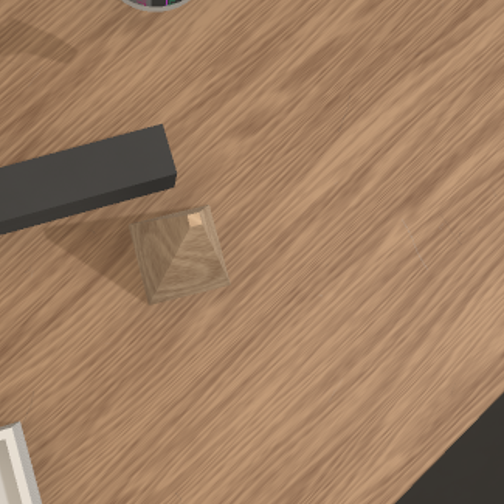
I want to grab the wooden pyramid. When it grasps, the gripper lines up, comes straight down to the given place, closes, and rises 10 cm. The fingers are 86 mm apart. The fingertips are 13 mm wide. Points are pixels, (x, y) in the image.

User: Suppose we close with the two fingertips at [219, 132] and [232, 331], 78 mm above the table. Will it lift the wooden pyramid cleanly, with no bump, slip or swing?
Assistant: No
